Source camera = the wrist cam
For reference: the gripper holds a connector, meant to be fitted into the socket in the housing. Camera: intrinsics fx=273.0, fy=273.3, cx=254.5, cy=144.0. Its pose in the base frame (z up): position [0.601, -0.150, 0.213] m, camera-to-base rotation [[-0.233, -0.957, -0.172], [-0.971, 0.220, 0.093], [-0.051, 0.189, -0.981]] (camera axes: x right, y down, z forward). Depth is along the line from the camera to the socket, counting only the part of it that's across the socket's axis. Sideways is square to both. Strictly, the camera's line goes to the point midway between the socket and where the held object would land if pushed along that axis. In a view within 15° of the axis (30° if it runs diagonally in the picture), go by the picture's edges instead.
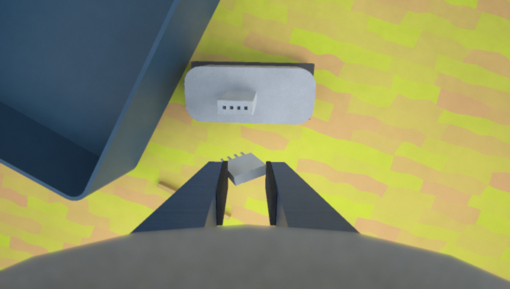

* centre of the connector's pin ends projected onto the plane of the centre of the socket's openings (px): [233, 151]
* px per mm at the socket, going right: 2.1
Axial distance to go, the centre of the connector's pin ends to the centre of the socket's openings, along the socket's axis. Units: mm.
Unclear when looking along the axis: about 0 to 14 mm. A side view would settle it.
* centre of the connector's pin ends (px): [231, 156]
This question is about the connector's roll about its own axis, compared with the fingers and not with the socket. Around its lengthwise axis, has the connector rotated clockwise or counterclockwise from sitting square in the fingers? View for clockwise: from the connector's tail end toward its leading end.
counterclockwise
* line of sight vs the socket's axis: 13°
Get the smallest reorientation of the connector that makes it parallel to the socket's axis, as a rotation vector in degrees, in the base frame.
[-26, 7, -3]
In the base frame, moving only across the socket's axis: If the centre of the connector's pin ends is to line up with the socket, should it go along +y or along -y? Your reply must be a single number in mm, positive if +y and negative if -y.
-6.8
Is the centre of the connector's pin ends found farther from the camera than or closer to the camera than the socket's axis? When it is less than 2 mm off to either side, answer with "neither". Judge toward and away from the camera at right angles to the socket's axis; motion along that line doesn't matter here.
farther
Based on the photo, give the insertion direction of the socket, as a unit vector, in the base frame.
[0.12, -0.03, -0.99]
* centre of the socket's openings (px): [235, 107]
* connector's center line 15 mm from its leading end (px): [242, 167]
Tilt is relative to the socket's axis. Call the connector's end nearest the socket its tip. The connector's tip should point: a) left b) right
b
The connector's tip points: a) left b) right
a
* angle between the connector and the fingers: 23°
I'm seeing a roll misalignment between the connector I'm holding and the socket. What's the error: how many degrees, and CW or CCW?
11° CCW
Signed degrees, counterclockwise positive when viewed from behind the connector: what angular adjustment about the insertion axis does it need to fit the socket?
-11
